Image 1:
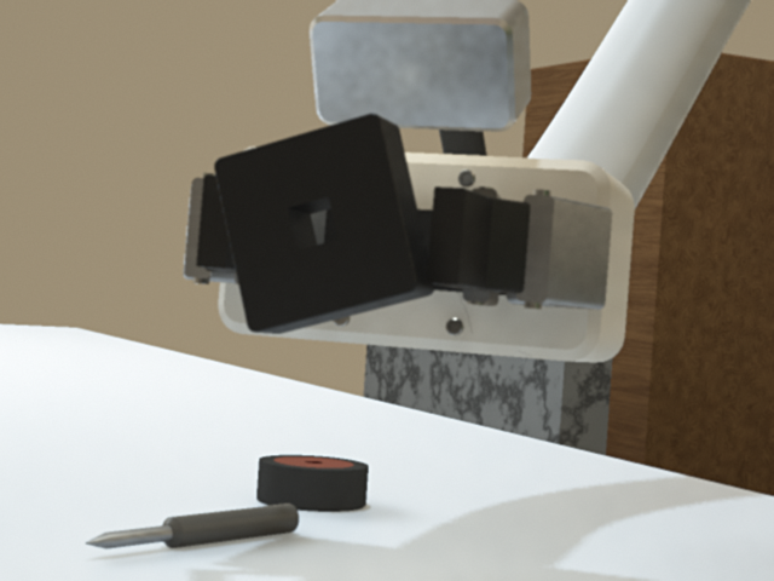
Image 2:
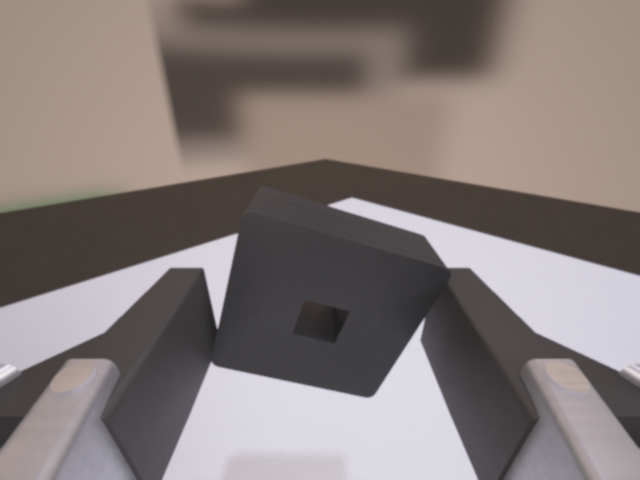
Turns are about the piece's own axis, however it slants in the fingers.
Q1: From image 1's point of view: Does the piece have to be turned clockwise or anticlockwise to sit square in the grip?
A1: clockwise
